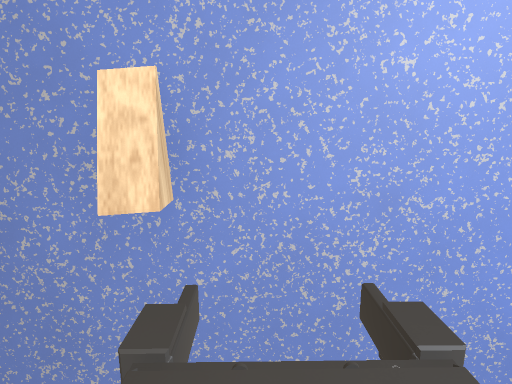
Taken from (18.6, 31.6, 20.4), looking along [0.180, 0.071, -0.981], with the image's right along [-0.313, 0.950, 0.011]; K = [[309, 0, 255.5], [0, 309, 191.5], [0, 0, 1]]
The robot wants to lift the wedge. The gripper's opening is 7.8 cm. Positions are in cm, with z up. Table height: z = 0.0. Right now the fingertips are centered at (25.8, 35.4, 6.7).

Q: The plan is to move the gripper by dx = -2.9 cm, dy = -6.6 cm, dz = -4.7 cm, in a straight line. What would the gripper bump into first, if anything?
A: The wedge

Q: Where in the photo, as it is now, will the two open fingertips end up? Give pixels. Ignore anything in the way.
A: (120, 187) and (250, 186)

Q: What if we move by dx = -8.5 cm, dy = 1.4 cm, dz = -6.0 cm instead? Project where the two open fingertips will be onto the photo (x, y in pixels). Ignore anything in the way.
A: (274, 139) and (397, 138)

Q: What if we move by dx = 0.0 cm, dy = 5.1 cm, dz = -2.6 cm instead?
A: (291, 301) and (425, 300)

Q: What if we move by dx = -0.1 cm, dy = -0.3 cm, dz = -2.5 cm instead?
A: (201, 273) and (339, 272)

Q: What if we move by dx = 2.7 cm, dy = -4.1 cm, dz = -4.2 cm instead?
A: (135, 284) and (260, 283)

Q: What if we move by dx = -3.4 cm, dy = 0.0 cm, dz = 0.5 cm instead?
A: (218, 240) and (392, 239)
